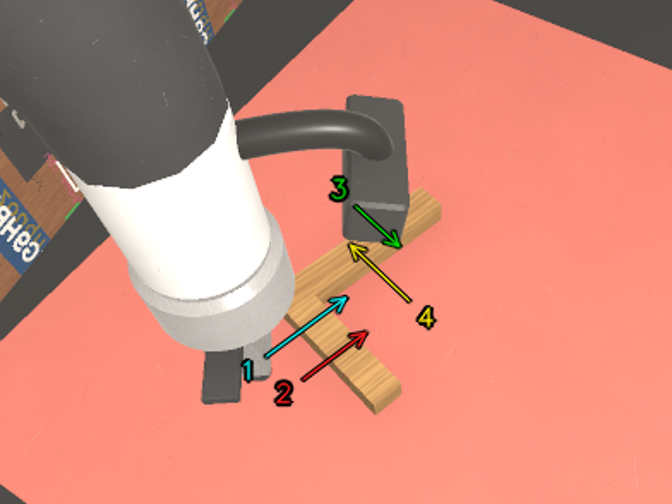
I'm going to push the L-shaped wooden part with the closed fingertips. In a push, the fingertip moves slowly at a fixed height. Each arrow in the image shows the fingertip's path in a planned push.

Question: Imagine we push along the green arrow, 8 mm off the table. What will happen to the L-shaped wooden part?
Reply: It slides, and turns clockwise by about 20° (seen from above).
